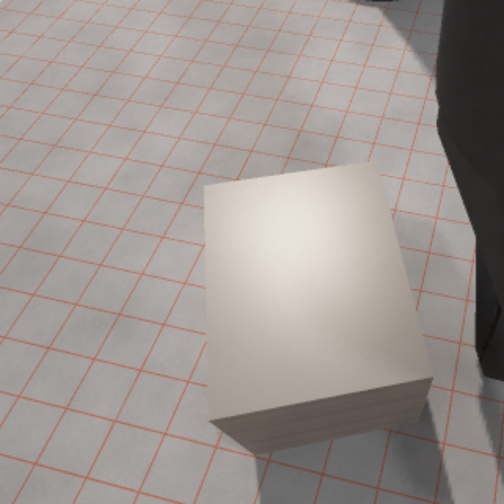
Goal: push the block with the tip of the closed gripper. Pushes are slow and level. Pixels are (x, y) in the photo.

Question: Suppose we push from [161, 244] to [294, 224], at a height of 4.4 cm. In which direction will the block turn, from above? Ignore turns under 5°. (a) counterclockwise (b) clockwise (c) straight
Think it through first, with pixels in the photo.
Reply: In the photo, it goes mostly right.
The center of mass is at [315, 308]. Projected to the push's height, it's at [309, 286].
The push's line passes above the center of mass.
Pushing right, above the center of mass, turns it clockwise.
Answer: b
